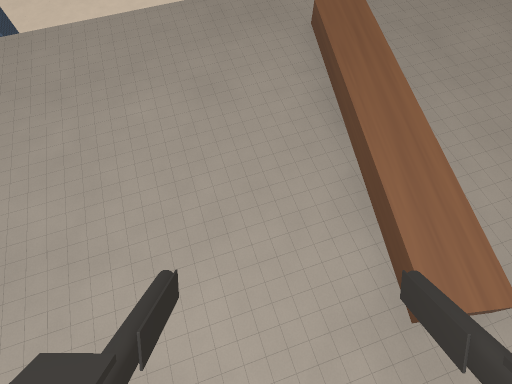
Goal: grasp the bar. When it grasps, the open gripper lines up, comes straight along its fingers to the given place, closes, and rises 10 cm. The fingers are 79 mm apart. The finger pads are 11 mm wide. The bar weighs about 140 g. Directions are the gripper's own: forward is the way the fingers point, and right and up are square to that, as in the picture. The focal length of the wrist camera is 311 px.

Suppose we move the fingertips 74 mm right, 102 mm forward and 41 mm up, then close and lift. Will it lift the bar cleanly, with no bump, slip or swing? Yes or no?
Yes

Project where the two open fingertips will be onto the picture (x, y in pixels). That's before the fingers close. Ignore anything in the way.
(328, 151) and (451, 150)

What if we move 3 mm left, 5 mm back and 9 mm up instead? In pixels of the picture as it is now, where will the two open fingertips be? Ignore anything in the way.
(165, 266) and (400, 266)

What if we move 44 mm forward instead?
(201, 240) and (361, 240)

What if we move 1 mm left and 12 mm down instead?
(178, 314) and (395, 315)

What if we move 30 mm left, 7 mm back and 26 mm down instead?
(93, 361) and (317, 363)

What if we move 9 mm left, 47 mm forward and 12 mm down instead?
(186, 260) and (341, 261)

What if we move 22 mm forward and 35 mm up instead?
(188, 177) and (383, 176)

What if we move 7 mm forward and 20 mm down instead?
(185, 322) and (388, 323)

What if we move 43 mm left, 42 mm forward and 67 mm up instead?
(100, 101) and (275, 100)
